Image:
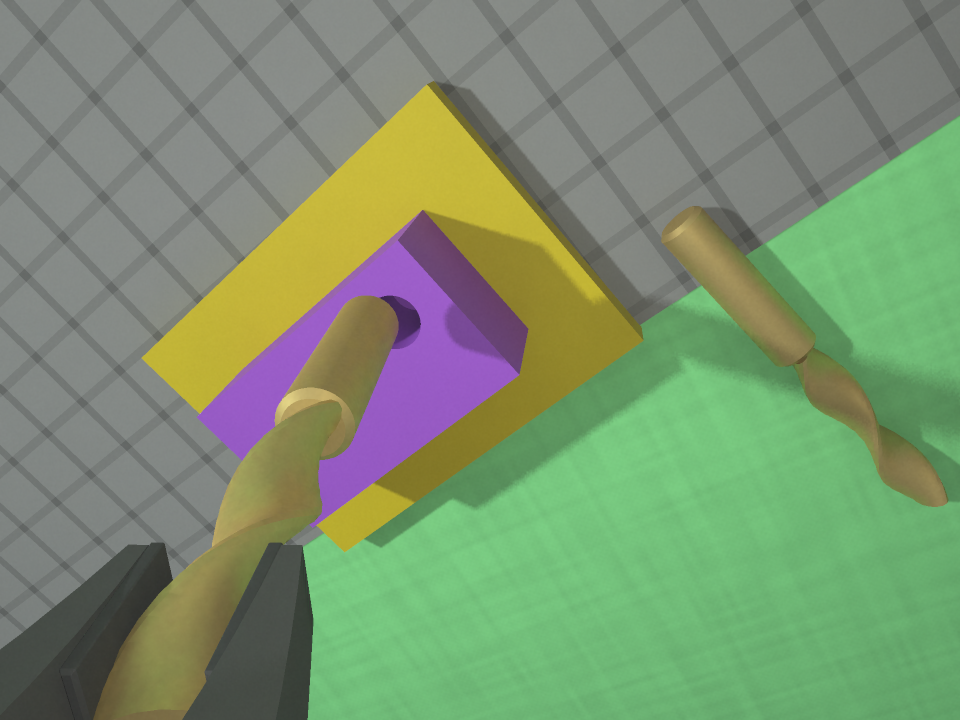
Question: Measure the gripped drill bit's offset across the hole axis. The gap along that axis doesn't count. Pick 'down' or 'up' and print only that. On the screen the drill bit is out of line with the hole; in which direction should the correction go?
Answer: down
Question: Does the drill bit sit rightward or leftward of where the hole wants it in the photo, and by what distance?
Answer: Leftward, 1 mm
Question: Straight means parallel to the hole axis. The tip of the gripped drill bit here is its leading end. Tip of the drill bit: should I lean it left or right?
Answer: Right.
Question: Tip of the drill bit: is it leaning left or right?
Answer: Left.
